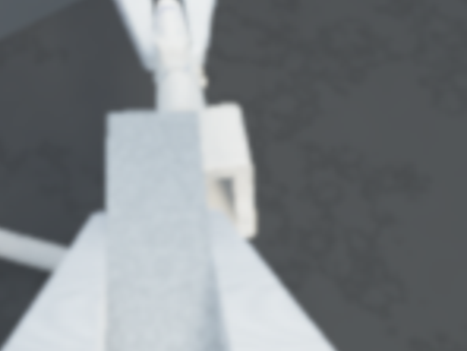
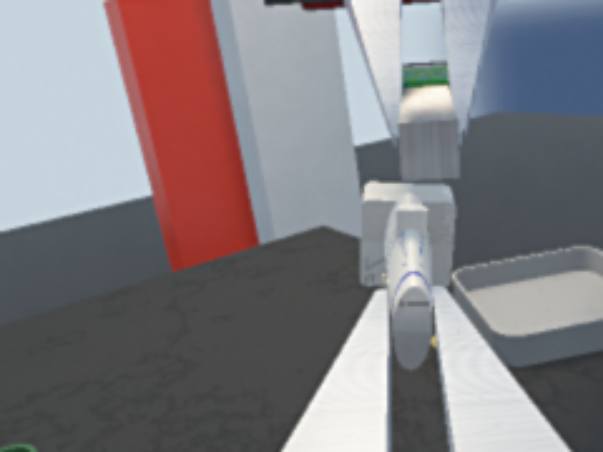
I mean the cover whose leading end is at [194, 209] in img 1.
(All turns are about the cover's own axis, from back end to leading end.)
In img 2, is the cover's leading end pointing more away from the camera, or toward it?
Away

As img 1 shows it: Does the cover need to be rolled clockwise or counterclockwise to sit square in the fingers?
Clockwise

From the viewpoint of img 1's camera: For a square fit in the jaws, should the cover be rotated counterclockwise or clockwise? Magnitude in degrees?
Clockwise, 6°

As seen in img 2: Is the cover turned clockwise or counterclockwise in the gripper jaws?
Clockwise

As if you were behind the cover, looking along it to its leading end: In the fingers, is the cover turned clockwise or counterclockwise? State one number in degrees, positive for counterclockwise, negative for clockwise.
-6
